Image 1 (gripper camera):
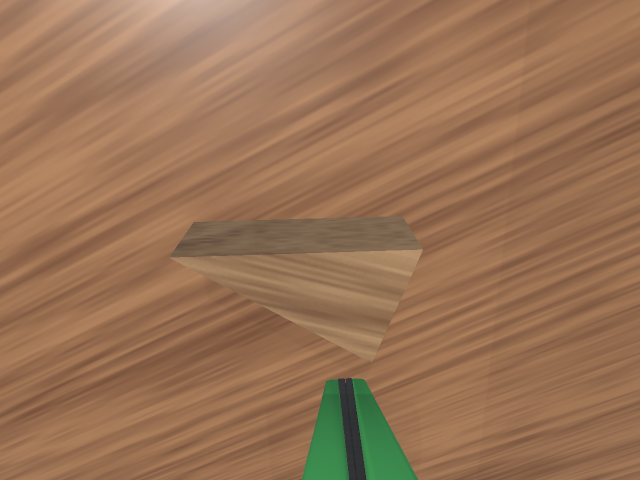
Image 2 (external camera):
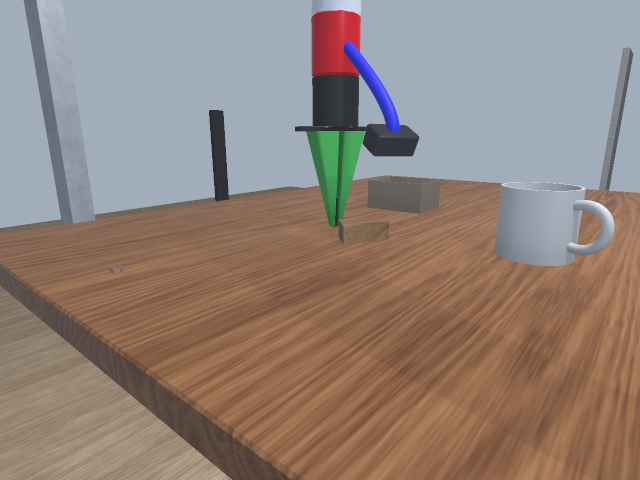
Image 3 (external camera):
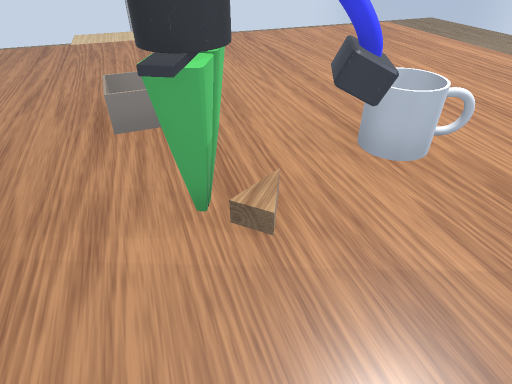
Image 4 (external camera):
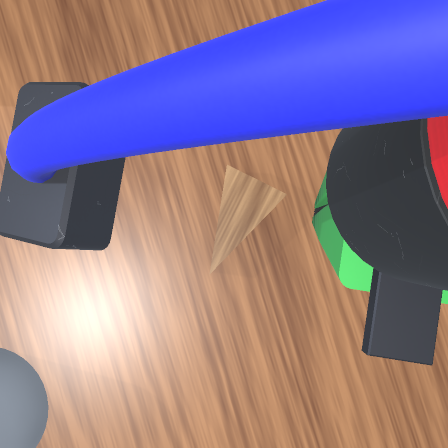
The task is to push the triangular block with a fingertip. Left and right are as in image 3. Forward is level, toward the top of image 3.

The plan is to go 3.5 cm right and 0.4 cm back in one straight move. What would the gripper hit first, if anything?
The triangular block
